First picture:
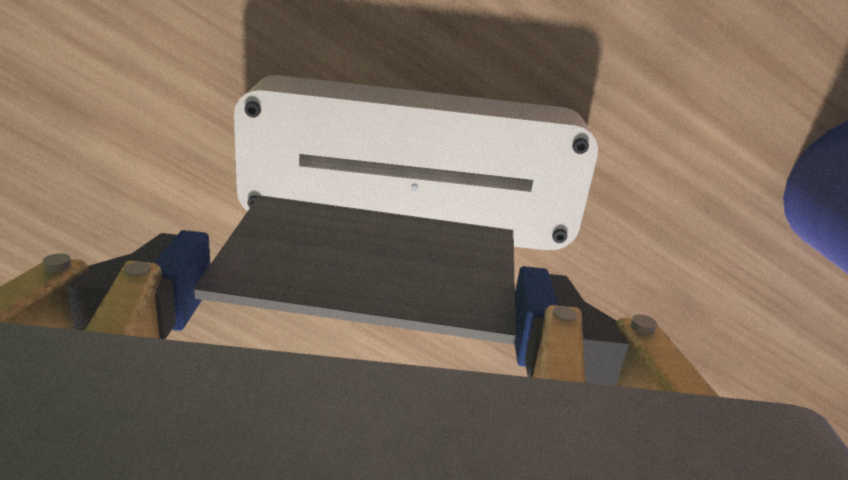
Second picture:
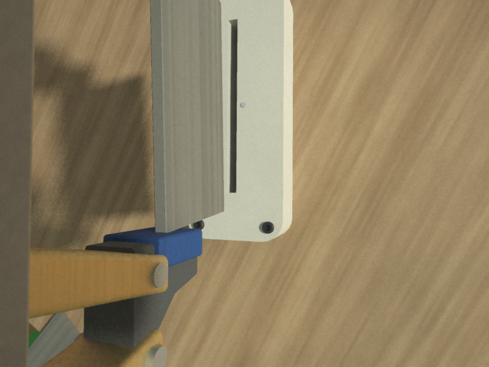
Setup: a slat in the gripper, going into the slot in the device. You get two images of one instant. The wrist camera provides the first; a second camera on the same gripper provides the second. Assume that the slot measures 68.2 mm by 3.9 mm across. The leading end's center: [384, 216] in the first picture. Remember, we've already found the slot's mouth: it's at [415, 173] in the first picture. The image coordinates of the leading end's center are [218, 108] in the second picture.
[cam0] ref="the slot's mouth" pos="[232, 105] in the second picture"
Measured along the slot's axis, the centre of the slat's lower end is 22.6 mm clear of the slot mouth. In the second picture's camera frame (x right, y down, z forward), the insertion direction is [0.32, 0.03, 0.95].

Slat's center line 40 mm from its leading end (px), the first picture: [354, 312]
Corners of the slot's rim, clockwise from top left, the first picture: [298, 153], [533, 179], [531, 192], [298, 166]
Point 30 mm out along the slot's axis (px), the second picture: [197, 82]
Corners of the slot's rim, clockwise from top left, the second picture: [228, 20], [237, 18], [236, 192], [226, 192]
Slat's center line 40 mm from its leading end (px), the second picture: [160, 76]
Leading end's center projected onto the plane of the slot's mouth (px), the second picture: [241, 122]
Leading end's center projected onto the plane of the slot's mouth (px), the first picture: [392, 183]
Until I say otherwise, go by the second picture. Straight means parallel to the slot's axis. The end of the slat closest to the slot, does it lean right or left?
It leans left.
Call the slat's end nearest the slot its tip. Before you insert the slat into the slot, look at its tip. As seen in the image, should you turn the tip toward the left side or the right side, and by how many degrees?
The right side, 5 degrees
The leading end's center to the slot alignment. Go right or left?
Left
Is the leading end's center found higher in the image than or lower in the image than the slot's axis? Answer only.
Lower
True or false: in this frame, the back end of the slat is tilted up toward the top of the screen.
False
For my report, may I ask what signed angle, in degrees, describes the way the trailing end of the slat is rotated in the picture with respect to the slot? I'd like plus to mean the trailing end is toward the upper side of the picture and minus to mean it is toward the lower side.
-4°
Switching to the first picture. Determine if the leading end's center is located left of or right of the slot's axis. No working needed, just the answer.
Left
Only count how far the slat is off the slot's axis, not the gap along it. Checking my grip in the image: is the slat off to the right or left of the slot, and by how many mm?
Left, 6 mm
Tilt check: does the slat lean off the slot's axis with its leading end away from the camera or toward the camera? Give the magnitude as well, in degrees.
Toward, 5°
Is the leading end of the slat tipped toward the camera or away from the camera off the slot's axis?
Toward
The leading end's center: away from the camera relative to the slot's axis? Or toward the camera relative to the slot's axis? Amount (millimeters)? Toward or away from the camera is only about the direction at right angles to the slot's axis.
Away, 4 mm
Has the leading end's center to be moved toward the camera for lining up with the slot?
Yes
